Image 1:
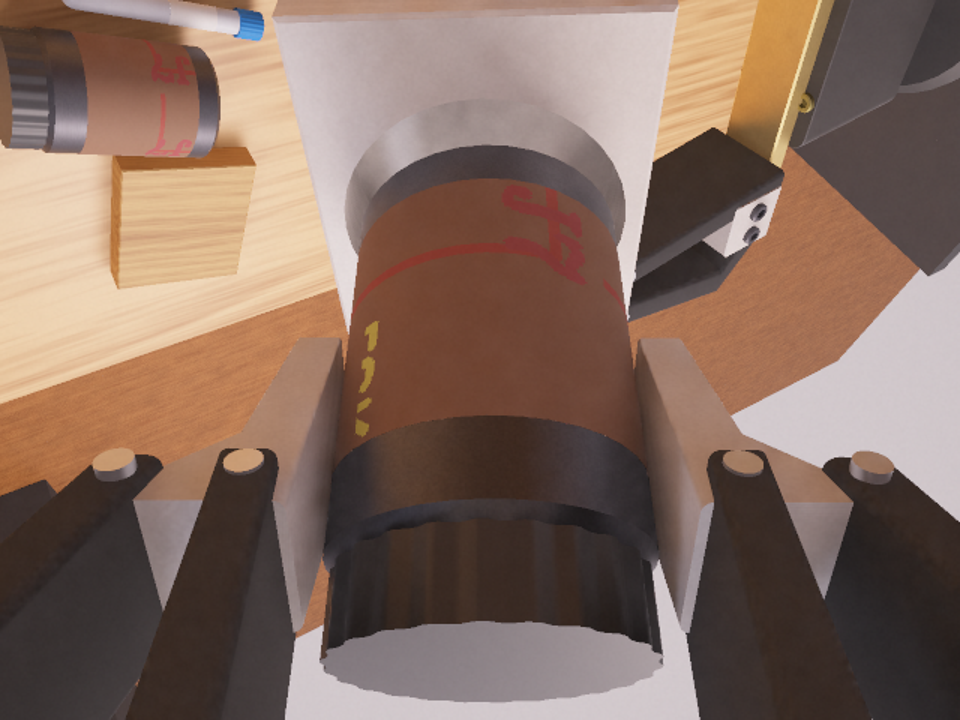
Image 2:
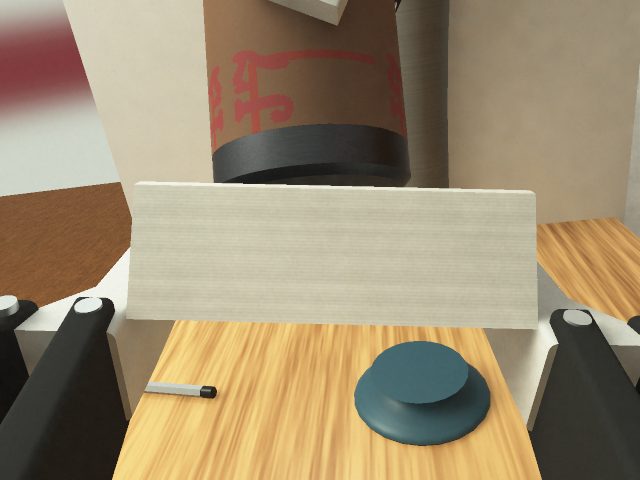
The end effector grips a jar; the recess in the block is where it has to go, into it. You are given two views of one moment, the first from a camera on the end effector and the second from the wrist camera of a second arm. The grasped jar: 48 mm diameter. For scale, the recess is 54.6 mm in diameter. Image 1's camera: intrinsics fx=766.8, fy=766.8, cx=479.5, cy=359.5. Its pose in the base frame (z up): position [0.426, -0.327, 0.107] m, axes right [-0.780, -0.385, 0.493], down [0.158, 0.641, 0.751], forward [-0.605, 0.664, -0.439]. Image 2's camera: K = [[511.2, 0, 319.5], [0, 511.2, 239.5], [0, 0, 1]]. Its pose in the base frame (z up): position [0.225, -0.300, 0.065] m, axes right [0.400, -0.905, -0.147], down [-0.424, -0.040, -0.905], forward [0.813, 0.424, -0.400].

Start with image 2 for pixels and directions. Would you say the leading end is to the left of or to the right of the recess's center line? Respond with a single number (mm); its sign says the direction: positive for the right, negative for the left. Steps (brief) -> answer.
Leading end at x=313, y=196, recess at x=313, y=210
Gap along the axis ≈ 3.6 mm
Pushed straight in, it lands at x=313, y=210
Its miss has a component of 0.2 px to the left
Scale that way ≈ 4.06 px/mm
Offset = 0.2 / 4.06 = 0.0 mm
Answer: 0.0
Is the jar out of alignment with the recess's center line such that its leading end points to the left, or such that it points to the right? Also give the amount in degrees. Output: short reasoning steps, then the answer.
Leading end at x=313, y=196
30 mm back along its center line: x=304, y=79
If it were straight, that would be at x=316, y=78
The difference has a component of 12.1 px to the left
At about 3.96 px/mm, that's 12.1 / 3.96 = 3.1 mm
Its rear end leans asin(3.1 / 30) = 6° that way, so its leading end points to the right
Answer: Right, 6 degrees
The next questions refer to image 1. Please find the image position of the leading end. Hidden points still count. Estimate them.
x=487, y=237
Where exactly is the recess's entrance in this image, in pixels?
x=485, y=224
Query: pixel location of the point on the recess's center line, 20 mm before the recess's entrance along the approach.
x=485, y=297
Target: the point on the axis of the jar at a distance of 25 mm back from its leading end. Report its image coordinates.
x=488, y=342
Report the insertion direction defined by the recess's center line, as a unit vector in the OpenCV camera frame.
[0.00, -0.76, 0.65]
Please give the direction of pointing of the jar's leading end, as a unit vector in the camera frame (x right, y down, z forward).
[0.00, -0.82, 0.57]
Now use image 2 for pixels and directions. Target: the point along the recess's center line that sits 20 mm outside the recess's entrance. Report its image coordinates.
x=315, y=131
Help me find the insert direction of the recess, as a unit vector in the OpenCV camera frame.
[-0.02, 0.99, -0.10]
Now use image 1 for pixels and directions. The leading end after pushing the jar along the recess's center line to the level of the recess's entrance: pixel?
x=487, y=225
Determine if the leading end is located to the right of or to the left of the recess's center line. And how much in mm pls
Right, 0.5 mm
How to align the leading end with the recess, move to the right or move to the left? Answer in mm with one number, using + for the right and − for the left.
-0.5
